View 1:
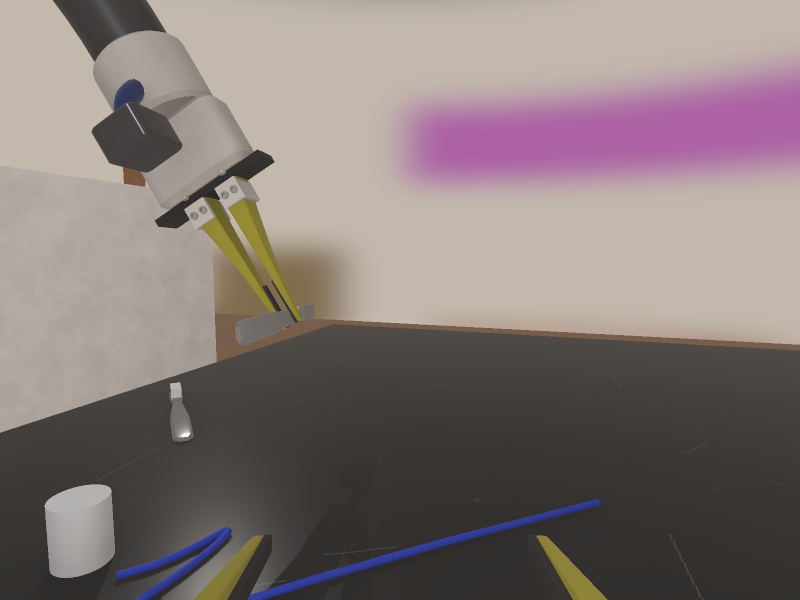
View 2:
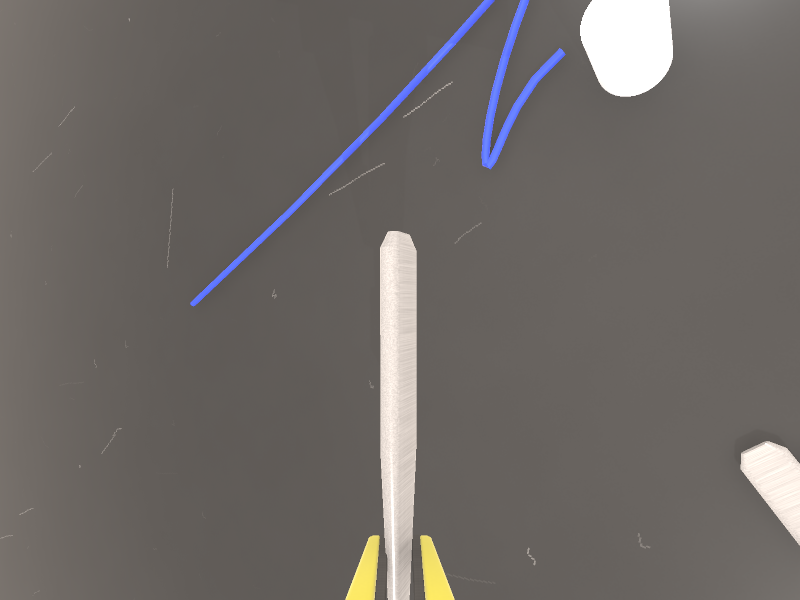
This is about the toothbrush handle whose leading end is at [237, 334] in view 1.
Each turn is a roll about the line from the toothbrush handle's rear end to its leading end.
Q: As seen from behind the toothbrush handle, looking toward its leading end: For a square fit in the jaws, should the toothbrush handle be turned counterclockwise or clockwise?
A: Clockwise
